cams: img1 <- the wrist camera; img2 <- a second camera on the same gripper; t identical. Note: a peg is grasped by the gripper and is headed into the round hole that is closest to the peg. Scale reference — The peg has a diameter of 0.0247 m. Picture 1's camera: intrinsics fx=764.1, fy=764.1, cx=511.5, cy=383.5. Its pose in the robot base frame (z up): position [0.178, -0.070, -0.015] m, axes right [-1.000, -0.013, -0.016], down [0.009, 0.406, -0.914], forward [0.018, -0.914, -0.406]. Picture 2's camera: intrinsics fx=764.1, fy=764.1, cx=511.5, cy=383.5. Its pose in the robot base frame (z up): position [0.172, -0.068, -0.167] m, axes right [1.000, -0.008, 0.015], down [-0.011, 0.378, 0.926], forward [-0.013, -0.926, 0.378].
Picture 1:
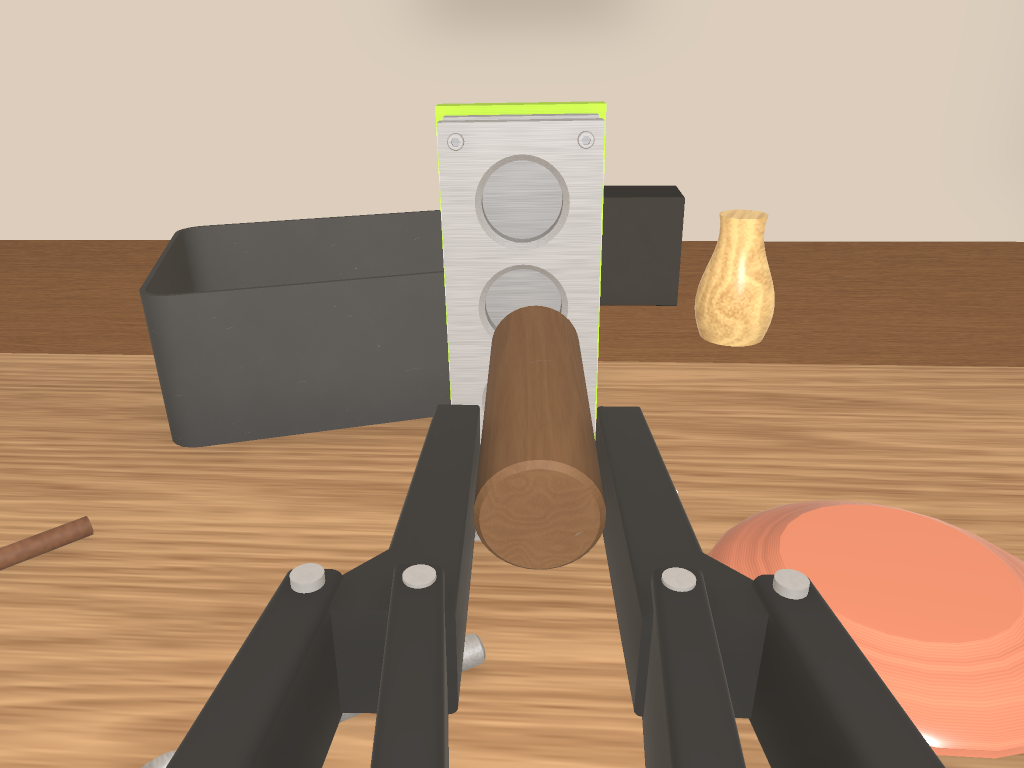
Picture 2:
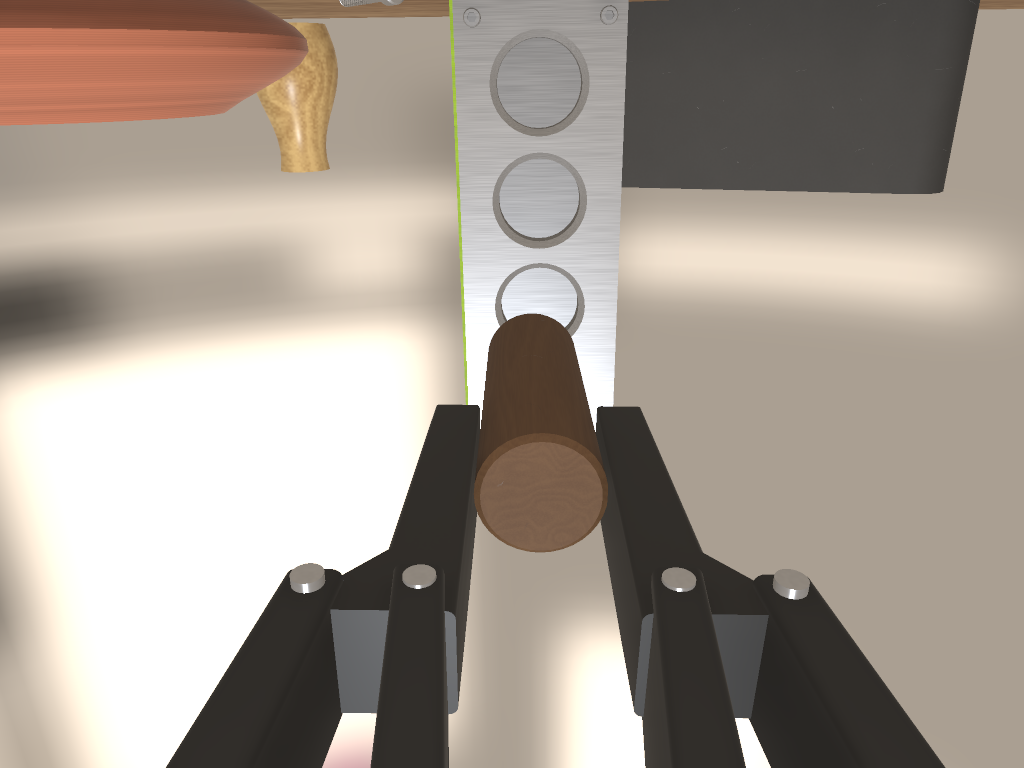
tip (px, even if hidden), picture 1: [535, 345]
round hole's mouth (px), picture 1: [523, 308]
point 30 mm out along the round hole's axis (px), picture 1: [523, 340]
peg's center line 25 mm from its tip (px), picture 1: [536, 383]
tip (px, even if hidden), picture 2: [531, 354]
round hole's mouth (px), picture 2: [539, 307]
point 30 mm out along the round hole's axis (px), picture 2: [542, 336]
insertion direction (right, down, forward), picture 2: [0.01, -0.38, 0.93]
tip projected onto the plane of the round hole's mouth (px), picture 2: [529, 313]
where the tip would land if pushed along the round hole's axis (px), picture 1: [533, 302]

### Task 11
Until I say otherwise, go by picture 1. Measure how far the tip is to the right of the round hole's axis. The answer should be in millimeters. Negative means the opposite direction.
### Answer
3.4

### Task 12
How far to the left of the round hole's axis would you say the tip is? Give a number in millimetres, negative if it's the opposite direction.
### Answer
-3.4

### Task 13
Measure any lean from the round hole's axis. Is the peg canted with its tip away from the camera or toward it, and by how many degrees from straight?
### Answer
Tip toward the camera, 2°

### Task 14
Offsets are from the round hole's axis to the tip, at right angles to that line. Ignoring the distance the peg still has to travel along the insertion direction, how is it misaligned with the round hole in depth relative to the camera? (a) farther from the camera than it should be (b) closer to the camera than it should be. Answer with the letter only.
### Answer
b

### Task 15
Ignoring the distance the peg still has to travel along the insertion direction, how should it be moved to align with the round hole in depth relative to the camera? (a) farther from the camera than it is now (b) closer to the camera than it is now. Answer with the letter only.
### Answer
a

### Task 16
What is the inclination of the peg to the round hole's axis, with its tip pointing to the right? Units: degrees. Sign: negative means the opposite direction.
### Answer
0
